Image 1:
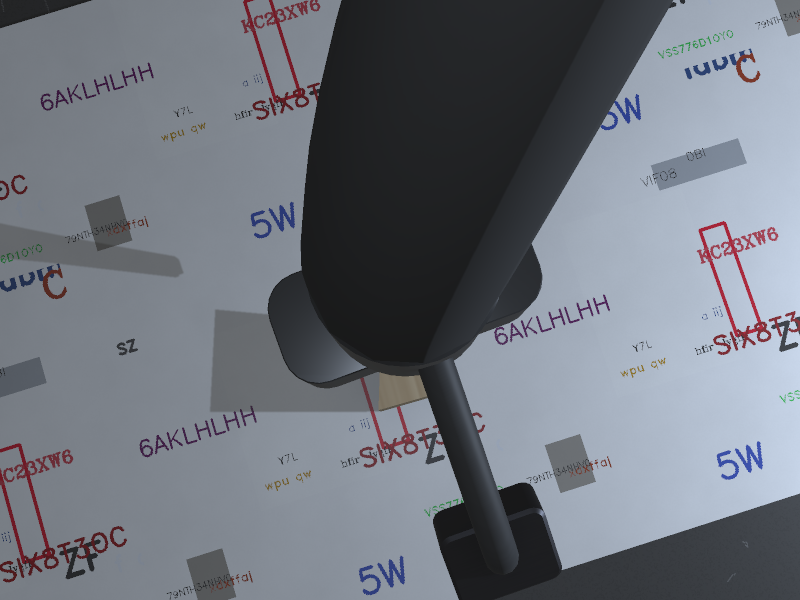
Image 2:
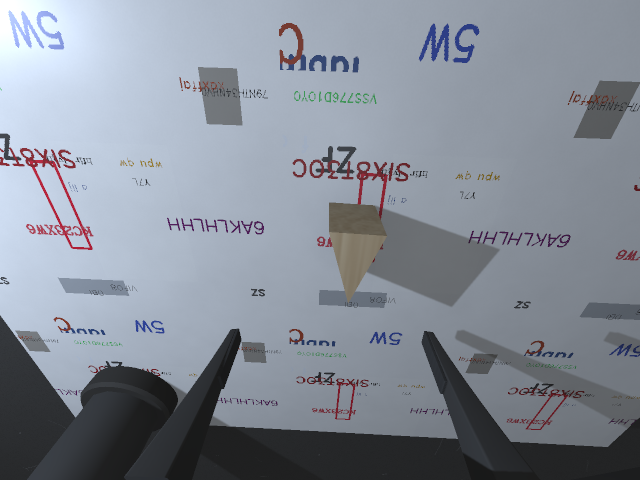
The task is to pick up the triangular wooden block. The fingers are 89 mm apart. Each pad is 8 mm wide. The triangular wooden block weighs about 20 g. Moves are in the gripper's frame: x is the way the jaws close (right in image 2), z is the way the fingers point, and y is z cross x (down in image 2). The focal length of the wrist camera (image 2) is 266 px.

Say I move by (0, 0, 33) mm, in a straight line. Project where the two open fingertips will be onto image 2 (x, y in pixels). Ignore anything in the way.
(256, 291) and (405, 292)

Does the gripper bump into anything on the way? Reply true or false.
false
